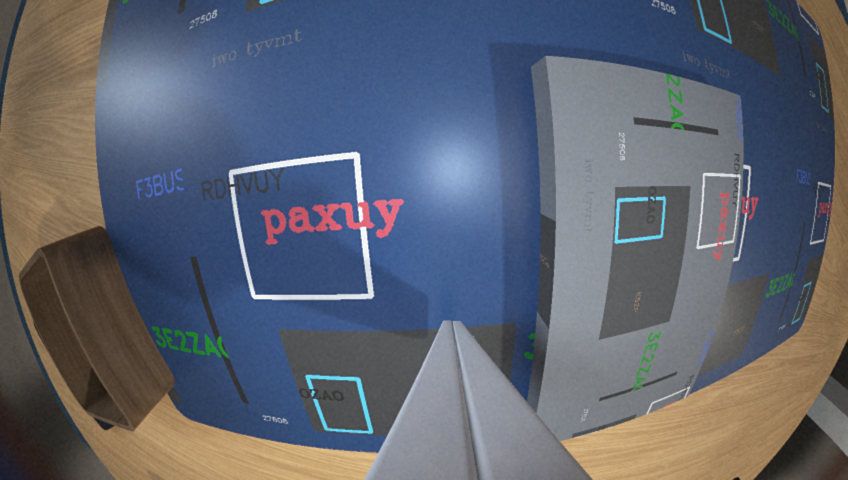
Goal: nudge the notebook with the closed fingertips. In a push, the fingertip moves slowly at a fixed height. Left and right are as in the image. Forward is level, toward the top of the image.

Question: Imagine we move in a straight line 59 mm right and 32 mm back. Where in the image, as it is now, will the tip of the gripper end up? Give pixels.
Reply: [583, 393]

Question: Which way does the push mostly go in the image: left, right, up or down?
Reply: right

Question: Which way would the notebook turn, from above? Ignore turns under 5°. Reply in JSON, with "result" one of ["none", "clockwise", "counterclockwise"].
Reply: {"result": "counterclockwise"}
